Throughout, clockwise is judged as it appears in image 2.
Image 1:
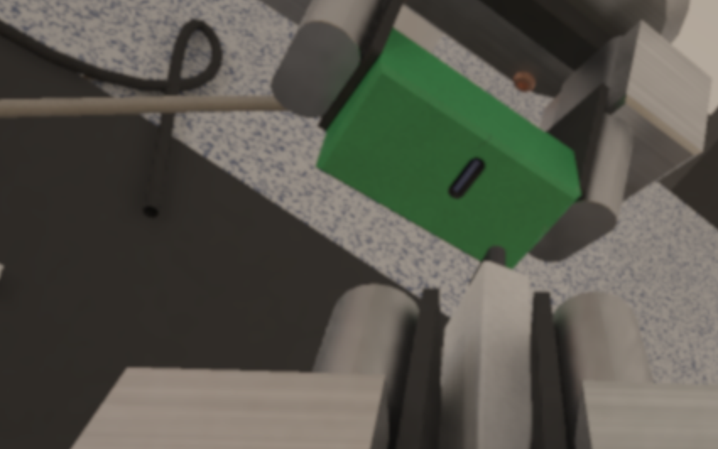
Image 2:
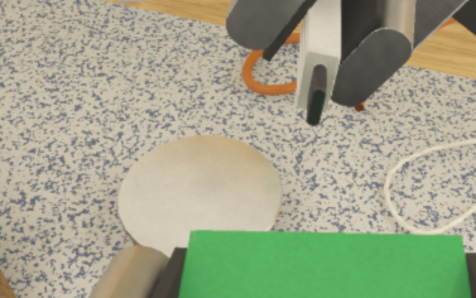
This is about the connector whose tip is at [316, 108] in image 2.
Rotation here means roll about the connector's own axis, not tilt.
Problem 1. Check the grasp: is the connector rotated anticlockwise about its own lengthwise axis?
Yes
